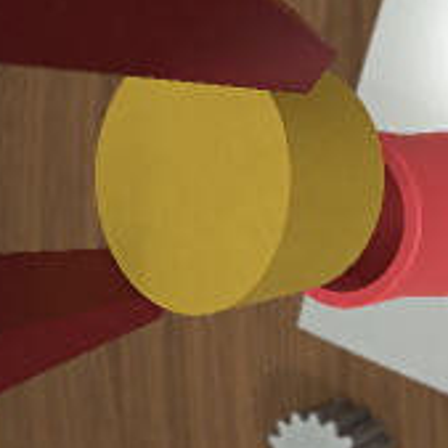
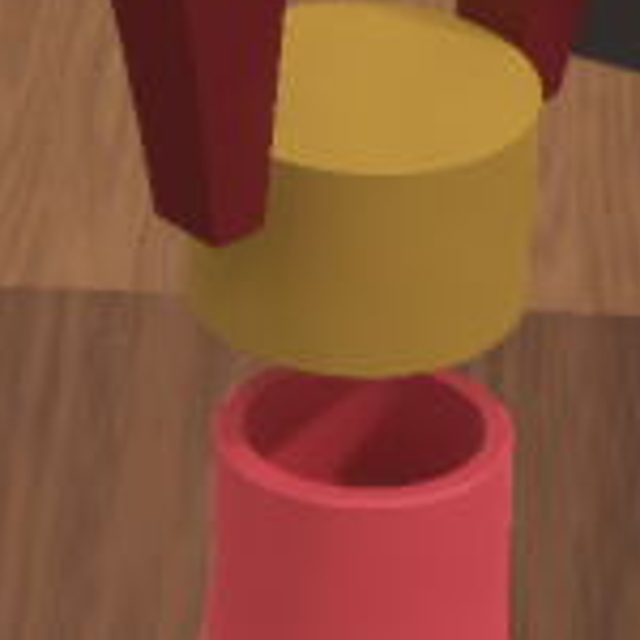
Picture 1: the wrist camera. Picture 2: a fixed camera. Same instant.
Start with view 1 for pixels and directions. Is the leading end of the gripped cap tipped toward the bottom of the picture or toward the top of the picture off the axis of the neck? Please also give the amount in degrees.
2 degrees up
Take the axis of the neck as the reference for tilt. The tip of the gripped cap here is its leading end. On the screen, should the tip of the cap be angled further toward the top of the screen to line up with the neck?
No
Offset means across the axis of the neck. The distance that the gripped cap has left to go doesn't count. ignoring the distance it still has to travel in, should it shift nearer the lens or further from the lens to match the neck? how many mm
nearer the lens, 2 mm
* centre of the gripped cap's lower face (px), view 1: (285, 176)
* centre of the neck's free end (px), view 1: (338, 217)
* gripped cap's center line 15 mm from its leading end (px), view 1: (224, 177)
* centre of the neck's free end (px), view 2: (363, 425)
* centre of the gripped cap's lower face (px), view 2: (354, 287)
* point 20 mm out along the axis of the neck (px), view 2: (370, 256)
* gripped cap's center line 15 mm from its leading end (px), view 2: (361, 162)
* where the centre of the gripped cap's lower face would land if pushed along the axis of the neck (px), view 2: (350, 393)
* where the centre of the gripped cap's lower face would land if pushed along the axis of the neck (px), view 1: (329, 178)
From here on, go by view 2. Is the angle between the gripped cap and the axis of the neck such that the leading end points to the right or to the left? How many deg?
1 degree left
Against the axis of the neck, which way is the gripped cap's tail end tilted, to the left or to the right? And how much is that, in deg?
1 degree right
